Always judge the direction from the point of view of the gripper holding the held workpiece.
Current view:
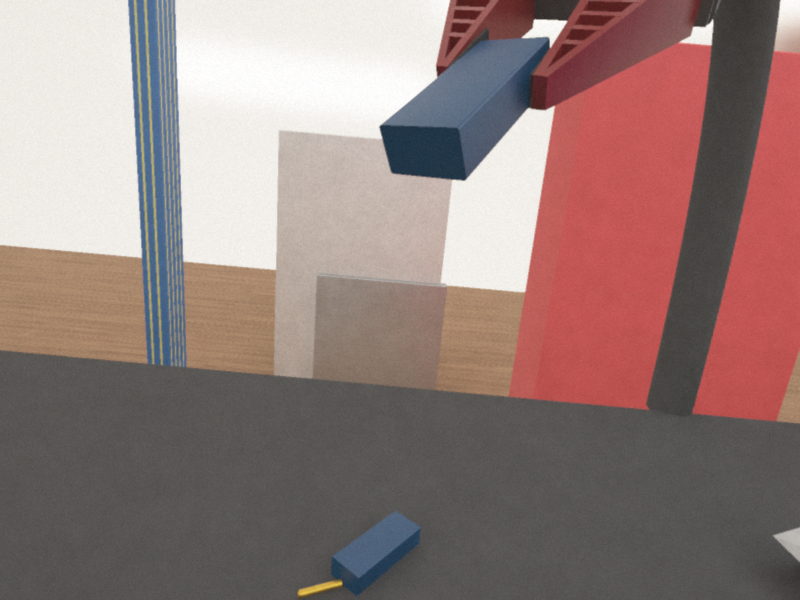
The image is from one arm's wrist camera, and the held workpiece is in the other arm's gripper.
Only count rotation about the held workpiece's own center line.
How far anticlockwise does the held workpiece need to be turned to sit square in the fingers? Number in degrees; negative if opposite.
7
